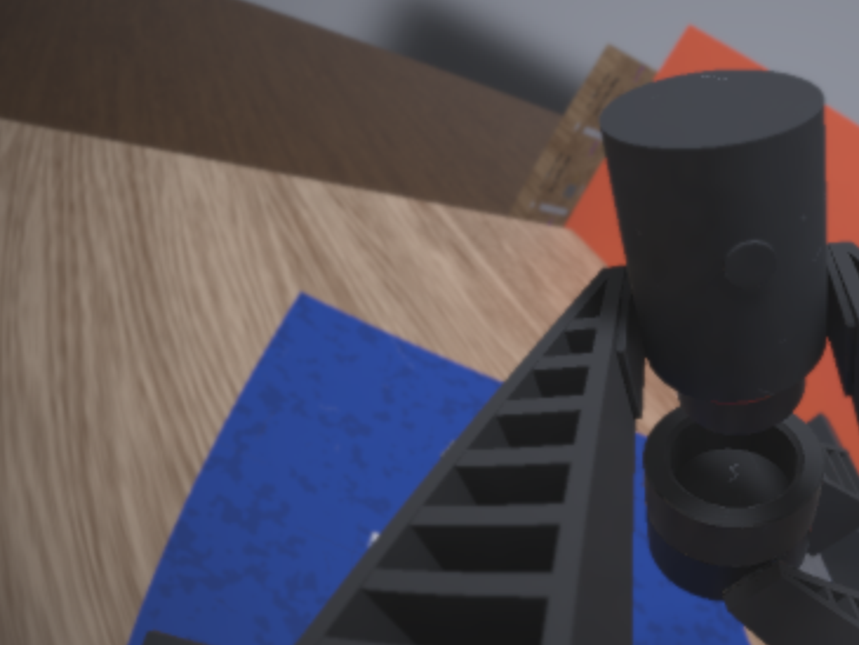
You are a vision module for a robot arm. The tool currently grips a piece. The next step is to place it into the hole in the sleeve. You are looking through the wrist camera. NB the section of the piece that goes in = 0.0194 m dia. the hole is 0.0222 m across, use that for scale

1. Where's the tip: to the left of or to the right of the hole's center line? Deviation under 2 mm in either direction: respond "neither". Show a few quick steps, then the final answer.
Tip at (741, 389), hole at (734, 453)
Gap along the axis ≈ 17.1 mm
Pushed straight in, it lands at (735, 465)
Its miss has a component of 2.0 px right
Scale that way ≈ 5.91 px/mm
Offset = 2.0 / 5.91 = 0.3 mm
Answer: neither
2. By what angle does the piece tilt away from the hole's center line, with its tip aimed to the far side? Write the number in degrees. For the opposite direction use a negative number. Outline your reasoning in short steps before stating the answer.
If it were straight, the piece would be seen about 49° from end-on
It's seen about 46° from end-on
Its tail end leans 49 - 46 = 3° to the near side, so its tip points to the far side
Answer: 3
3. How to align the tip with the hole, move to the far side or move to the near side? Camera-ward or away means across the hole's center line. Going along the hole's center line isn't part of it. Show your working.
Tip at (741, 389), hole at (734, 453)
Gap along the axis ≈ 17.1 mm
Pushed straight in, it lands at (735, 465)
Its miss has a component of 11.2 px to the near side
Scale that way ≈ 4.28 px/mm
Offset = 11.2 / 4.28 = 2.6 mm
Answer: far side
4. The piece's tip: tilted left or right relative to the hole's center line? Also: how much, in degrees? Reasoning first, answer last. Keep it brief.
Tip at (741, 389)
30 mm back along its center line: (722, 216)
If it were straight, that would be at (755, 209)
The difference has a component of 31.7 px left
At about 7.95 px/mm, that's 31.7 / 7.95 = 4.0 mm
Its tail end leans asin(4.0 / 30) = 8° that way, so its tip points right
Answer: right, 8 deg
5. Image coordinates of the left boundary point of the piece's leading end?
(681, 390)
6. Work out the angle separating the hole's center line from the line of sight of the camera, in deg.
43 deg
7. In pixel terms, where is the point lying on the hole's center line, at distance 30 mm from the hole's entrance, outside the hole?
(745, 309)
